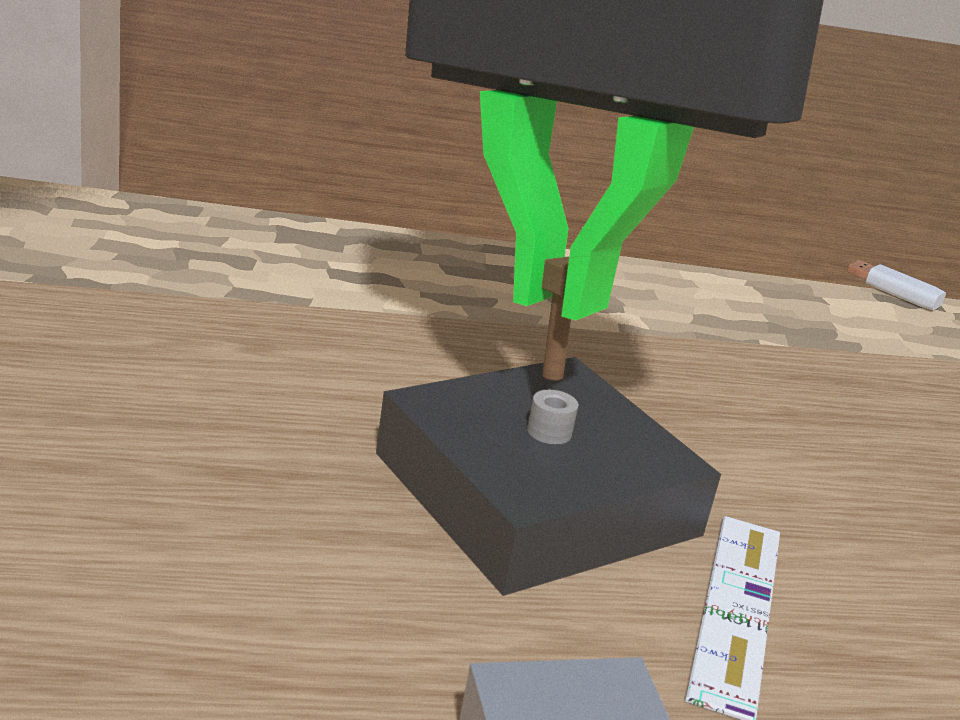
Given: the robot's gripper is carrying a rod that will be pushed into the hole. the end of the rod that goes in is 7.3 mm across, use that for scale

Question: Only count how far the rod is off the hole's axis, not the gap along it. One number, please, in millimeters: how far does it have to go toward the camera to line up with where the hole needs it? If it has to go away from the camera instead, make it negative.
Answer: +10.0 mm
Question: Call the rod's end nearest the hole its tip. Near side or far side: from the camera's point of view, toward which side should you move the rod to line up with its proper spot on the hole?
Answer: Near side
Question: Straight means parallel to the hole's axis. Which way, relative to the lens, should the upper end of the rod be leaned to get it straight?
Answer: Toward the lens
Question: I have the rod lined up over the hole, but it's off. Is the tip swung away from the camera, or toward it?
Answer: Toward the camera.
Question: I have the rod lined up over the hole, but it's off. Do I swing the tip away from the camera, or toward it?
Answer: Away from the camera.
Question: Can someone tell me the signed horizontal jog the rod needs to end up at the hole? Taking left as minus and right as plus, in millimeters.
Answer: +2.7 mm
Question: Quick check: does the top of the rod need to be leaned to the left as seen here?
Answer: No.
